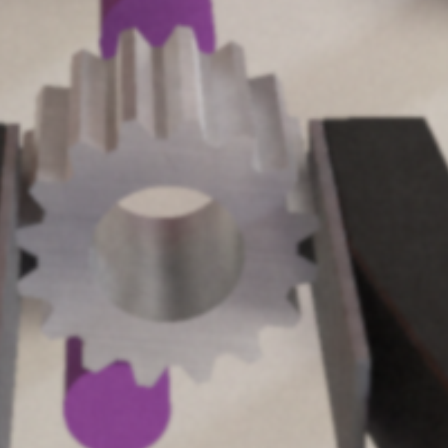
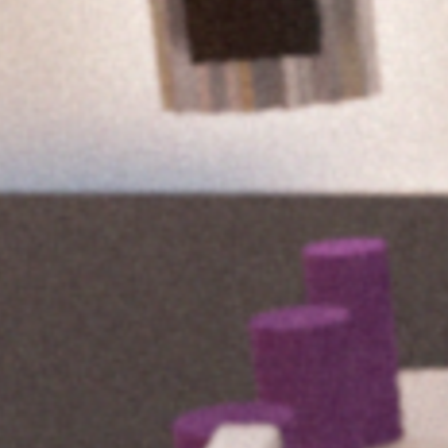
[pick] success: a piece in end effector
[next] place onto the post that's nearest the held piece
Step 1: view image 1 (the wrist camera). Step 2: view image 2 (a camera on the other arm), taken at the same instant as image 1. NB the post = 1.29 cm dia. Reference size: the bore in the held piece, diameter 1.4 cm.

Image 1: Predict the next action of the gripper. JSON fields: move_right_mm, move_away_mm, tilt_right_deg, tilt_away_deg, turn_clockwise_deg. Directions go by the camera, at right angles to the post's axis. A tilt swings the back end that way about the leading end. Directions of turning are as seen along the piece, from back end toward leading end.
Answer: {"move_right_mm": 0.0, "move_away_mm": 0.3, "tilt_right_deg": 0, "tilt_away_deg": 0, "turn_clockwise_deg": 0}
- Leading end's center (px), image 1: [162, 155]
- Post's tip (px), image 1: [157, 42]
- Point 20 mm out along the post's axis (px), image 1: [161, 121]
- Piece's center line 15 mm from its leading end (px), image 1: [166, 228]
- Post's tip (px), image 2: [299, 317]
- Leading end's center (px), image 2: [273, 100]
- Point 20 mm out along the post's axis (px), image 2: [282, 164]
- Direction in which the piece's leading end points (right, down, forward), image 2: [0.06, 0.96, 0.28]
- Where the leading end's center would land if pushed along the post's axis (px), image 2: [297, 317]
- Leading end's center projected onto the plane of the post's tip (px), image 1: [157, 40]
